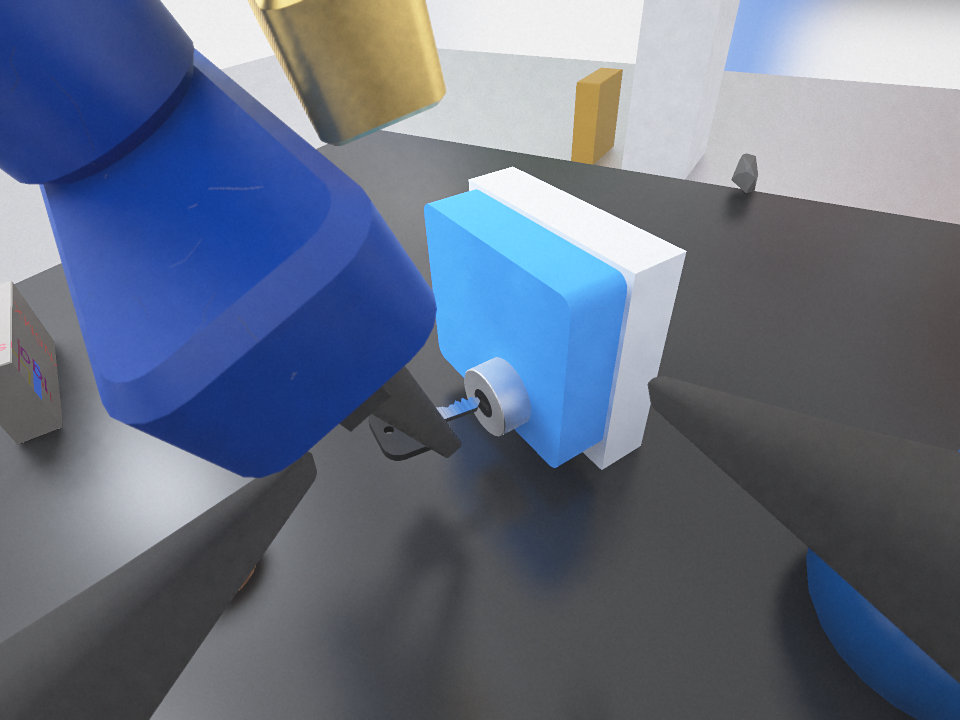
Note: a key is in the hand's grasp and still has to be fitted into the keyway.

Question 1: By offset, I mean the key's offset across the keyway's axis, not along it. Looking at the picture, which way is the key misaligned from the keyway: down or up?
Up
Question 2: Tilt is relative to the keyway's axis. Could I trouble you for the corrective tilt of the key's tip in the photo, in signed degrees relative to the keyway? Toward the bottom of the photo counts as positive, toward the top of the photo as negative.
-6°
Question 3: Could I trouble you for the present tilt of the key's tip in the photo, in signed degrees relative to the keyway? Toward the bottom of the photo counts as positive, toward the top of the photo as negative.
+6°
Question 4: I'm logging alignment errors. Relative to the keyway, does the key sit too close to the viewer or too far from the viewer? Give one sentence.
It sits too close to the viewer.
